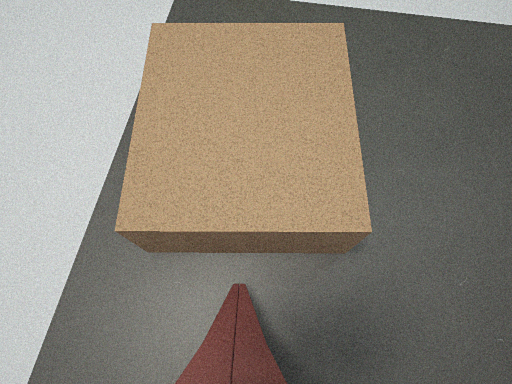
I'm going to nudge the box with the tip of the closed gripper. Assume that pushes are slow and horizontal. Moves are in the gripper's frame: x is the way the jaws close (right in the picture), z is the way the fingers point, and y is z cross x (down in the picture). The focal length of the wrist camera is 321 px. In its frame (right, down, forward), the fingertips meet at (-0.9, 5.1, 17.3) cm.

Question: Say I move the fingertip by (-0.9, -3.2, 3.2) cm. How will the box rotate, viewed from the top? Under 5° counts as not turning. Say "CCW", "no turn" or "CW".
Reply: CW

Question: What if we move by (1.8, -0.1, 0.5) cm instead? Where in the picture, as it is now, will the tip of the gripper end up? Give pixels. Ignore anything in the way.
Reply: (272, 279)
